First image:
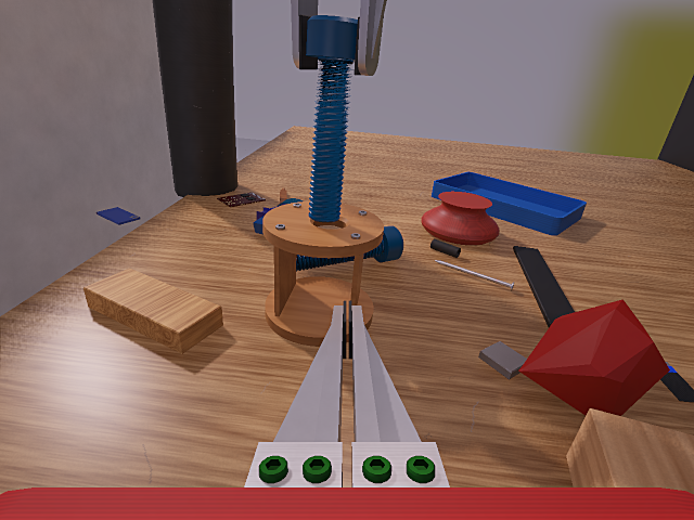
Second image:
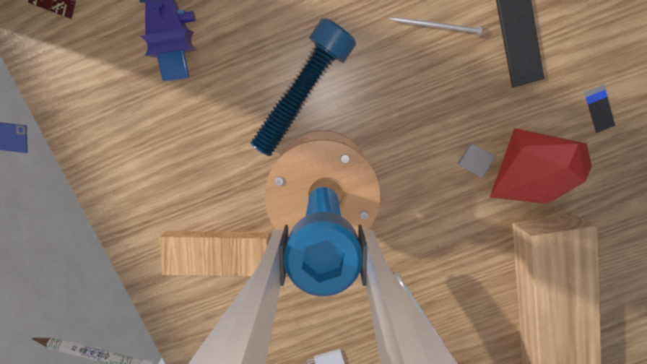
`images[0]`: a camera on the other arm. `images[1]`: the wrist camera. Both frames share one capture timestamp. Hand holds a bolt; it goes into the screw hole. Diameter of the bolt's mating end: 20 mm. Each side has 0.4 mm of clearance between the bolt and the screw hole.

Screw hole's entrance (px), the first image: [329, 221]
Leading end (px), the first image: [324, 217]
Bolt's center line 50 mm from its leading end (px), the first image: [330, 133]
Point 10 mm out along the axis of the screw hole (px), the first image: [330, 206]
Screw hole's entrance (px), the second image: [327, 195]
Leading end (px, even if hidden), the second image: [323, 201]
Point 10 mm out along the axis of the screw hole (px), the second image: [327, 199]
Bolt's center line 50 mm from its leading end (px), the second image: [323, 222]
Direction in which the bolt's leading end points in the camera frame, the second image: [0.00, -0.17, 0.99]
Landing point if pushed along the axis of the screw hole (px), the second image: [323, 200]
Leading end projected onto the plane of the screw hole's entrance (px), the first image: [324, 221]

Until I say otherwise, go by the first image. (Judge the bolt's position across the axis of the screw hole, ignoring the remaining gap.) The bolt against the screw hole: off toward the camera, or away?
toward the camera

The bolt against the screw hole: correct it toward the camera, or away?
away

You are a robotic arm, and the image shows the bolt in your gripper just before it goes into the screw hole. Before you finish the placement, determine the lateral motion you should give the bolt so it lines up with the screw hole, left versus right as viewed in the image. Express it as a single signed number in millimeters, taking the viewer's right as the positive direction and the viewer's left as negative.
+4 mm

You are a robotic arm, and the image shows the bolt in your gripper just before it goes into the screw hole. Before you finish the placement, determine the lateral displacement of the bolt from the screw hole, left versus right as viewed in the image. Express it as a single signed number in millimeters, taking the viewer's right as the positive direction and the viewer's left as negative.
-4 mm

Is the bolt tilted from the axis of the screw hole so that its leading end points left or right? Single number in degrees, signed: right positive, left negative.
-1

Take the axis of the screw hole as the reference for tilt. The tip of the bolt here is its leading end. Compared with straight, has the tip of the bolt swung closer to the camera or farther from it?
closer

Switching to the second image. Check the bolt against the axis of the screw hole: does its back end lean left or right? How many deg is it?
0 degrees
